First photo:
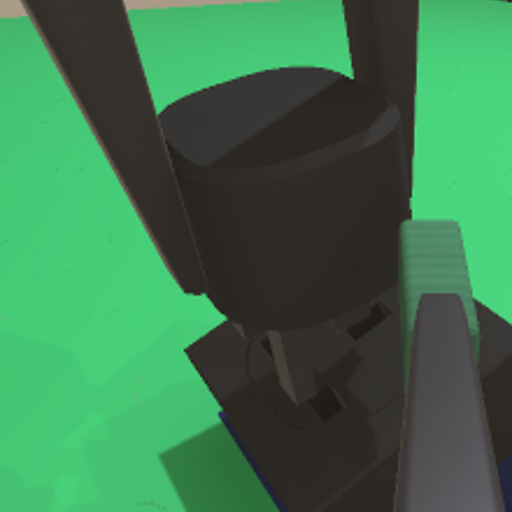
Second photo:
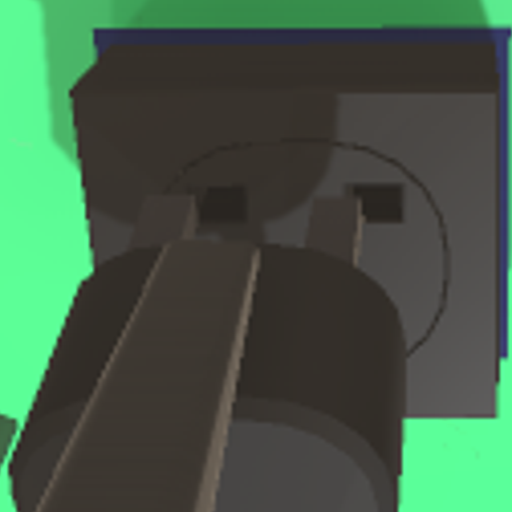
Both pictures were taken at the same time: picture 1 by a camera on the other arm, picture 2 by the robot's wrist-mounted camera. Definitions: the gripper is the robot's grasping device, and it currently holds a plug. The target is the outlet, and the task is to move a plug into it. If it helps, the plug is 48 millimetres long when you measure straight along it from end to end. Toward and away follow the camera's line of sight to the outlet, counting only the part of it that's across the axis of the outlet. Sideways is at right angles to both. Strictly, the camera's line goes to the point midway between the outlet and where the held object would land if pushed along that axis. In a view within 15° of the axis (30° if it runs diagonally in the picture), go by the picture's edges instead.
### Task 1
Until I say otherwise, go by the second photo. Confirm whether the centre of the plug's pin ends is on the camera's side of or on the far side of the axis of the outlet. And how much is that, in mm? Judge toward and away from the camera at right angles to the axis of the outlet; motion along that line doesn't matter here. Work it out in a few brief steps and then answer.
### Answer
The second photo: tip at (262, 263), outlet at (299, 265)
The first photo: tip at (316, 337), outlet at (337, 341)
Let g be the gap along the axis, d the offset away from the second photo's camera, and s the offset to the right in the second photo
s ≈ -5.0 mm
In the second photo it looks 0.9 mm out along the axis: 0.42 g + 0.91 d + 0.03 s = 0.9
In the first photo it looks 2.7 mm out along the axis: 0.74 g - 0.08 d + 0.67 s = 2.7
Solving: g = 7.9 mm, d = -2.5 mm
Final answer: camera's side, 2.5 mm
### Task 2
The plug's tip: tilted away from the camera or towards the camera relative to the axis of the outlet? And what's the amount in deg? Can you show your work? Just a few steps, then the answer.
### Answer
If it were straight, the plug would be seen about 25° from end-on
It's seen about 39° from end-on
Its tail end leans 39 - 25 = 14° away from the camera, so its tip points towards the camera
Final answer: towards, 14 degrees
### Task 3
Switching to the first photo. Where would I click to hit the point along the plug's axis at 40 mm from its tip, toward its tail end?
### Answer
(277, 152)
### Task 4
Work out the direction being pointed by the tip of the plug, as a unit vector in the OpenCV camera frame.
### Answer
[0.13, 0.85, 0.51]
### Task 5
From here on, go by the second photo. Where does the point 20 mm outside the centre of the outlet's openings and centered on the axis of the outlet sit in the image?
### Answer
(283, 328)
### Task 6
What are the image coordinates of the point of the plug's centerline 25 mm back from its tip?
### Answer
(235, 387)
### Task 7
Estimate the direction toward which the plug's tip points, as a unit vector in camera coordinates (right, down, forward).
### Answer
[0.00, -0.61, 0.79]
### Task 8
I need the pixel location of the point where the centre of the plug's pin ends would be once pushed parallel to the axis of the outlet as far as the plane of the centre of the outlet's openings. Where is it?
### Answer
(270, 240)
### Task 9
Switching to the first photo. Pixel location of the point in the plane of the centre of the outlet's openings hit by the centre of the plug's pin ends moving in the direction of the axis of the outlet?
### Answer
(331, 363)
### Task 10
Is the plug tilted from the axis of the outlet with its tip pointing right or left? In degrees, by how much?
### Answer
left, 13 degrees
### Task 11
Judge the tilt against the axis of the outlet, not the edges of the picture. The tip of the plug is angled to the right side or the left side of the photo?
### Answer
It is angled to the left side.
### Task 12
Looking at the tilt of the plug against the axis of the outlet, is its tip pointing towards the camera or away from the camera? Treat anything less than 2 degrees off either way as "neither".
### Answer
neither
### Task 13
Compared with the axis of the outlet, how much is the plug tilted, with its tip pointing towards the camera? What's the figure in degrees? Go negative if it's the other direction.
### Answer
1
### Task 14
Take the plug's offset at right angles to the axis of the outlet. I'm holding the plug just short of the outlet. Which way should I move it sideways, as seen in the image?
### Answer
Right.
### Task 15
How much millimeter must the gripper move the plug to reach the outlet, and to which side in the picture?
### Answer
3.2 mm to the right
